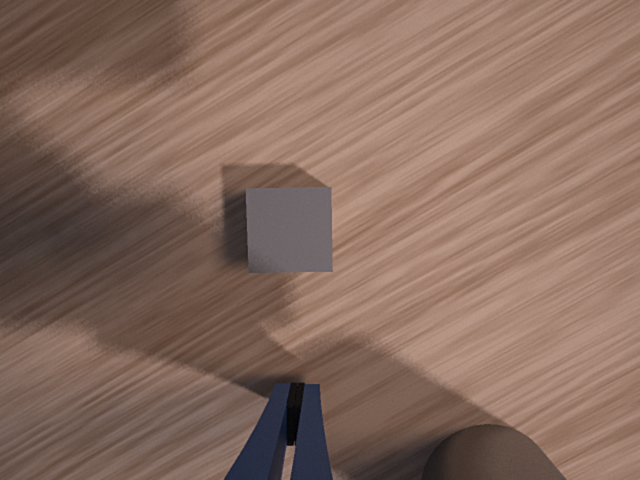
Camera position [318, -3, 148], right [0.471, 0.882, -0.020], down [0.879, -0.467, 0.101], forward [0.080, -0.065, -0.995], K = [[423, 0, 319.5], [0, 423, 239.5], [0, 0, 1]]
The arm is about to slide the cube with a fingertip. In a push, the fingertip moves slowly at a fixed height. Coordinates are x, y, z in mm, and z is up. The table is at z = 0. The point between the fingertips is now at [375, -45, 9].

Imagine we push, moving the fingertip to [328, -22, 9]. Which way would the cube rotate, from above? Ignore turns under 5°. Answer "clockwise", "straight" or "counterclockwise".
straight

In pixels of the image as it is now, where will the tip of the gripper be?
[294, 250]

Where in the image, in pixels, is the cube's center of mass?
[293, 227]

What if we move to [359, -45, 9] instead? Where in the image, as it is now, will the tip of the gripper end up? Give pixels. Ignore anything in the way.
[276, 362]

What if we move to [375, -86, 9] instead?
[196, 451]
